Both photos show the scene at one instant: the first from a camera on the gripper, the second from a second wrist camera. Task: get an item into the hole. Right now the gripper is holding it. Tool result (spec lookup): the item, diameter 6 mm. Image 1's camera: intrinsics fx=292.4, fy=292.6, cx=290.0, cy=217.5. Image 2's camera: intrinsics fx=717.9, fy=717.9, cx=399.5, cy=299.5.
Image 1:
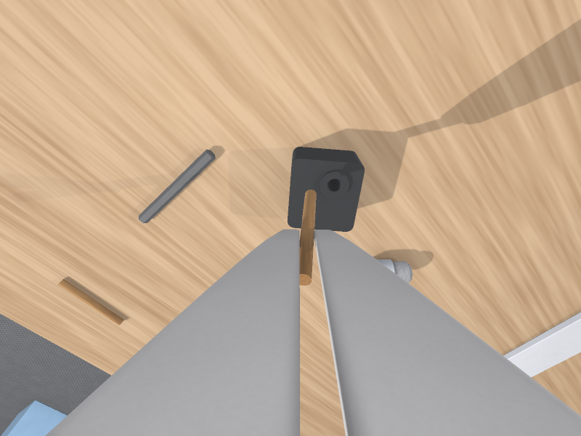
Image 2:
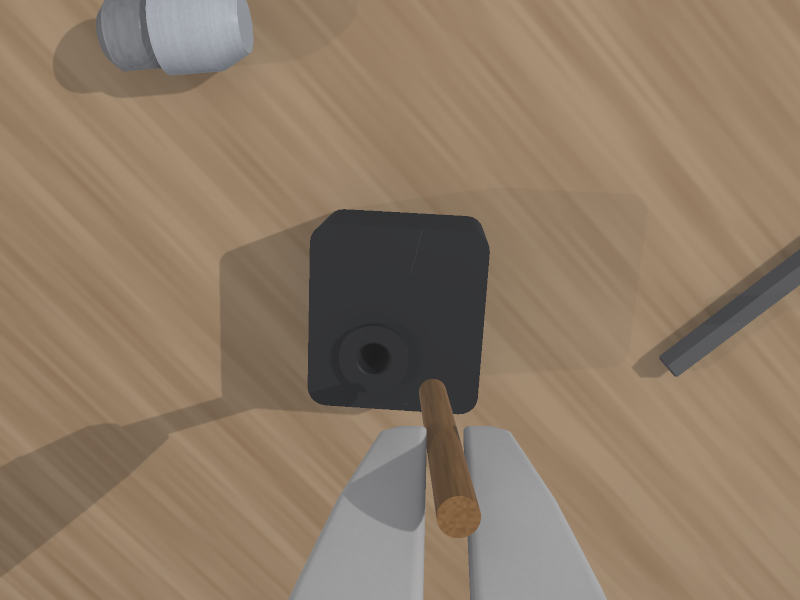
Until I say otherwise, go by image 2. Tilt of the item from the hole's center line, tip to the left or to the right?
Left
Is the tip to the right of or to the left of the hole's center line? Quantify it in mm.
Right, 14.5 mm
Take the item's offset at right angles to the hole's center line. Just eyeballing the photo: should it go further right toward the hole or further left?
It should go further left.
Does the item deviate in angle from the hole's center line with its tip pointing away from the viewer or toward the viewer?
Away
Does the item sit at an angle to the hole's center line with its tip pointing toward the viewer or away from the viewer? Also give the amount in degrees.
Away, 7°
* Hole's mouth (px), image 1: (334, 185)
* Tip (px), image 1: (310, 194)
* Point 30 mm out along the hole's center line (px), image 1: (340, 208)
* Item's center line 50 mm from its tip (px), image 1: (305, 258)
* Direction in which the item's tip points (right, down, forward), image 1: [0.10, -0.57, 0.81]
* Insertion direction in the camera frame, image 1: [0.03, -0.48, 0.88]
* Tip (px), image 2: (432, 392)
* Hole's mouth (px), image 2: (373, 359)
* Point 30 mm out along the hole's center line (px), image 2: (360, 409)
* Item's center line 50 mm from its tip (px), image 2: (451, 483)
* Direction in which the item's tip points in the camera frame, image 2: [-0.01, -0.15, 0.99]
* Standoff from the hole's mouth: 16.8 mm
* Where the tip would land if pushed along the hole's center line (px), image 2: (433, 365)
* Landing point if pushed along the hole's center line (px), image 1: (309, 182)
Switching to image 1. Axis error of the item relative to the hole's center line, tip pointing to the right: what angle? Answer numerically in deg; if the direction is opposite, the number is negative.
5
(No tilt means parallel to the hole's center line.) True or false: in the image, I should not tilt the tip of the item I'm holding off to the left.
False
